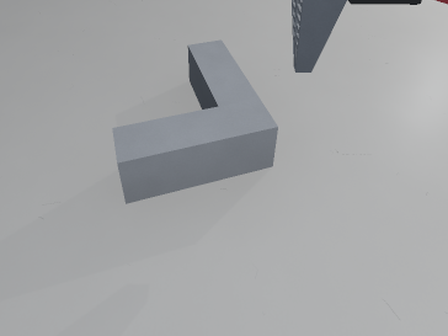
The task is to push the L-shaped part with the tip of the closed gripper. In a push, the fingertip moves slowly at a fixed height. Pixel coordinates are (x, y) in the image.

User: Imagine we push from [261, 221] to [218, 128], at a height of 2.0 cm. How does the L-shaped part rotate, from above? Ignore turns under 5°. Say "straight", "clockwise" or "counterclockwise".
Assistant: straight
